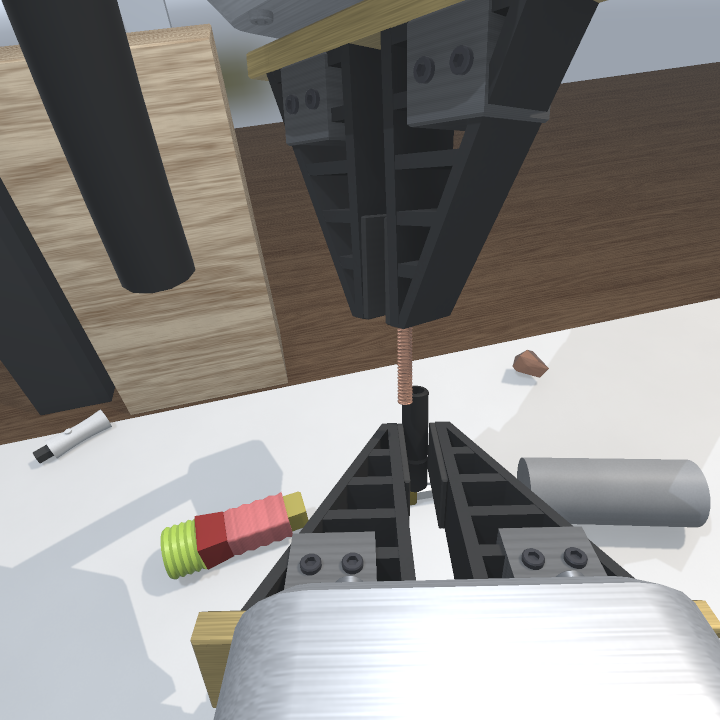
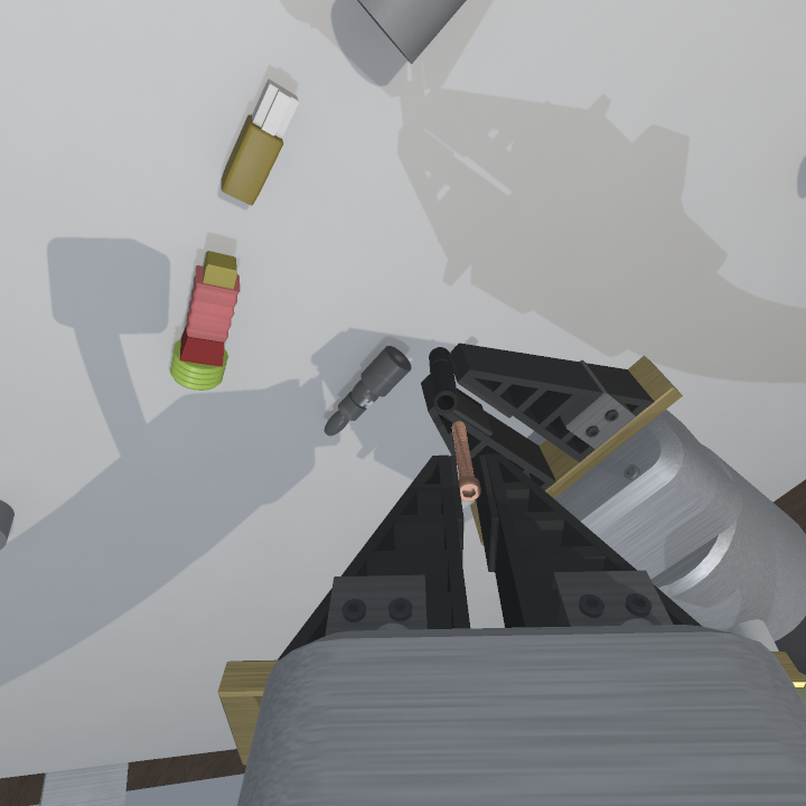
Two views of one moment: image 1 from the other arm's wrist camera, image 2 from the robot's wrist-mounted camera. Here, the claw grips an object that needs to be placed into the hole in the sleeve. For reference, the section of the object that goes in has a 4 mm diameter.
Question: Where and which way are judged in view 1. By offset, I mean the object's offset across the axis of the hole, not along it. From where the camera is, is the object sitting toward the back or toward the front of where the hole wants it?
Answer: front
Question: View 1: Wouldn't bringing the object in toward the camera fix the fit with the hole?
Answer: No
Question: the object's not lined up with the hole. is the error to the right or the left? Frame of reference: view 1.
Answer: to the left
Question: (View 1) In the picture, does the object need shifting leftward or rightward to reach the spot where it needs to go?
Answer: It needs shifting rightward.
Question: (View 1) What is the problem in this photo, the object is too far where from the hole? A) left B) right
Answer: A
